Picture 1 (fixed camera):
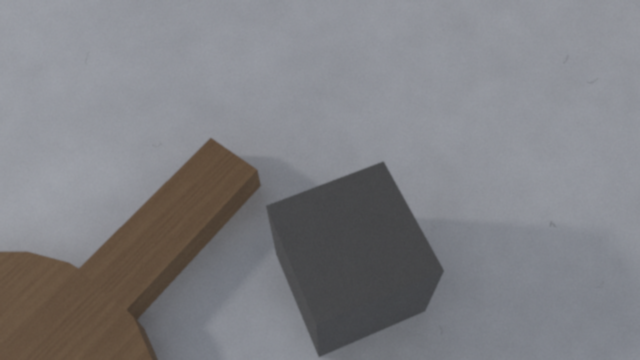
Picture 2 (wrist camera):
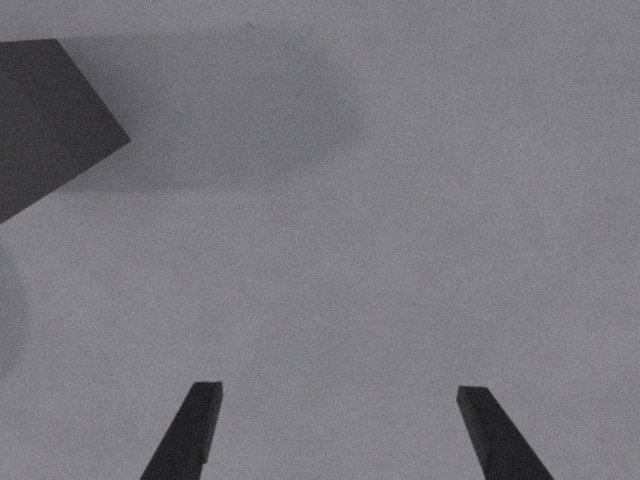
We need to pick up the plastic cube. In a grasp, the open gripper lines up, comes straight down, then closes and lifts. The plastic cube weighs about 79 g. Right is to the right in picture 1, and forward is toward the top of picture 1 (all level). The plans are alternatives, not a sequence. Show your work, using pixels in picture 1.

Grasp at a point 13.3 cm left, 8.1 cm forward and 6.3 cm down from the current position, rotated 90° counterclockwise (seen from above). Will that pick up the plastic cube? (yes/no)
Open fingertips: (250, 351) and (285, 174)
Their height above the table: 2.0 cm
Way in: clear.
The fingers overlap it by 2.4 cm from their tips.
They meet a corner or a slope.
That's too steep for friction to hold.
Answer: no

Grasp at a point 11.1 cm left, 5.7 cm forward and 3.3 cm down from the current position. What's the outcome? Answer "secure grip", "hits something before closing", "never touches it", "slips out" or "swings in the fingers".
Open fingertips: (217, 277) and (444, 309)
Their height above the table: 5.1 cm
Way in: clear.
Between the pads: nothing. They close 0.6 cm short of it.
Answer: never touches it
